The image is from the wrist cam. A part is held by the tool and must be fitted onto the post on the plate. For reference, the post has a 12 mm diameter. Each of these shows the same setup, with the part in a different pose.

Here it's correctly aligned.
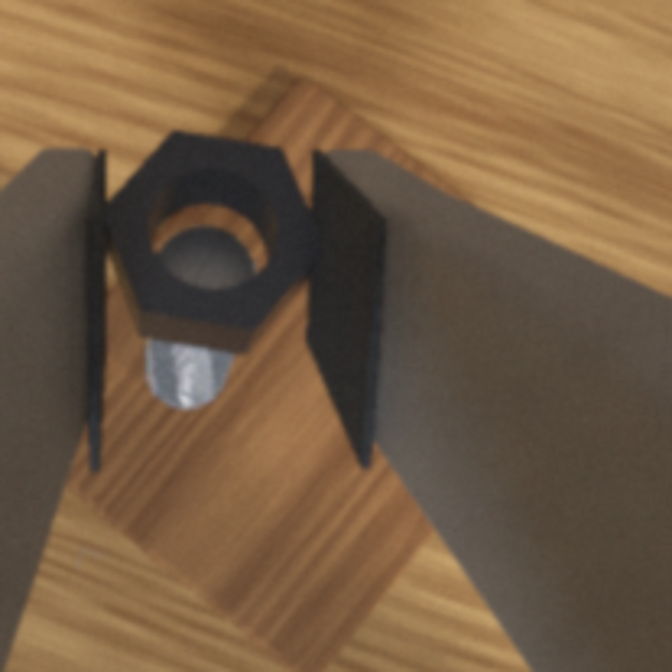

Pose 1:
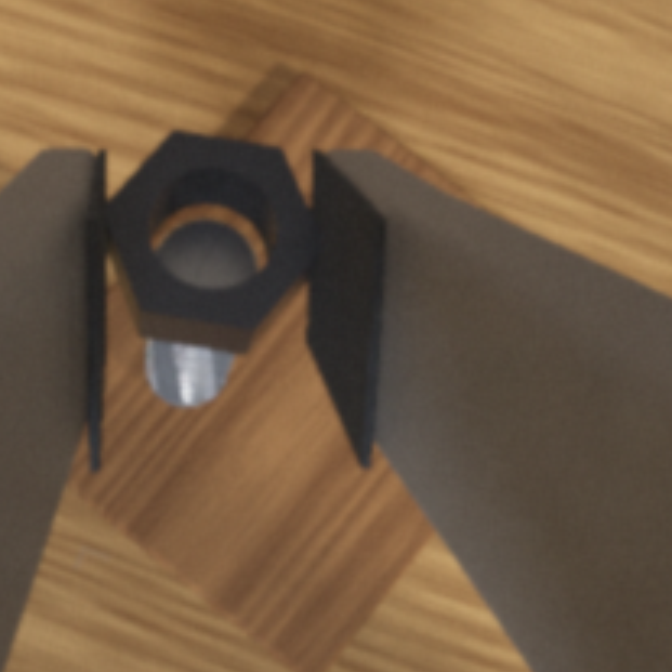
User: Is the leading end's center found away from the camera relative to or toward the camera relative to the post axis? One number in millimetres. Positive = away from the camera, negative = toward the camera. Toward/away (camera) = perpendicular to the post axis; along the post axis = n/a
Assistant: -0.1
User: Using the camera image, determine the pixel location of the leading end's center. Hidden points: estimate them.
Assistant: (207, 260)
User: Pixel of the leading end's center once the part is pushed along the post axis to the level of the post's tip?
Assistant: (205, 267)

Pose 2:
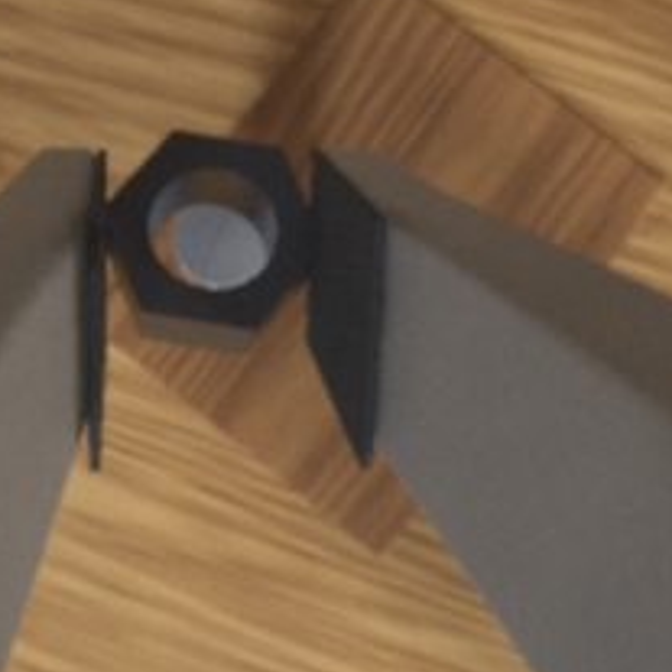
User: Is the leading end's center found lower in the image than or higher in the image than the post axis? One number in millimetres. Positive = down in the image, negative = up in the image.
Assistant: 3.5
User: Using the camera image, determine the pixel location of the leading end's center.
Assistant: (207, 260)
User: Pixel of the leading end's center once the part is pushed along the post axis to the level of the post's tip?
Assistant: (223, 268)

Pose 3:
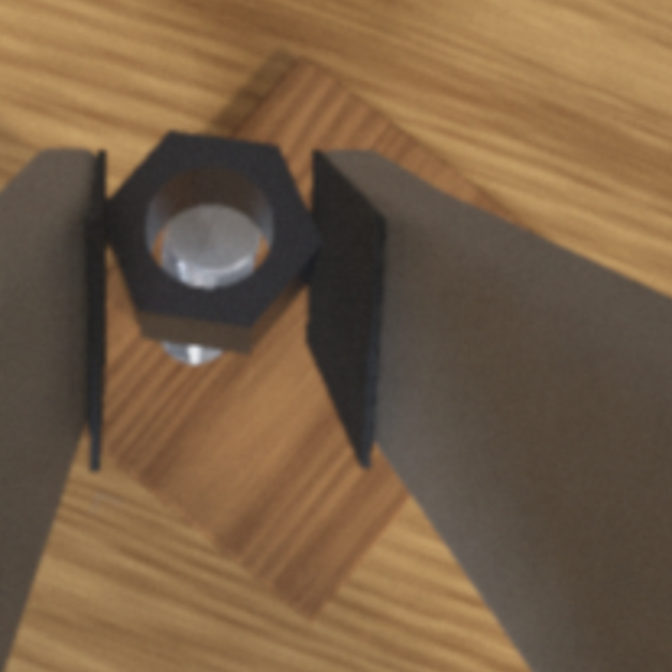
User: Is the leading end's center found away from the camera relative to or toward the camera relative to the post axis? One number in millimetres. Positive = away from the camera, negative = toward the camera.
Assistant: -9.3
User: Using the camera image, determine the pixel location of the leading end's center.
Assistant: (210, 260)
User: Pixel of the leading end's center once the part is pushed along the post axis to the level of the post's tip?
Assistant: (202, 300)
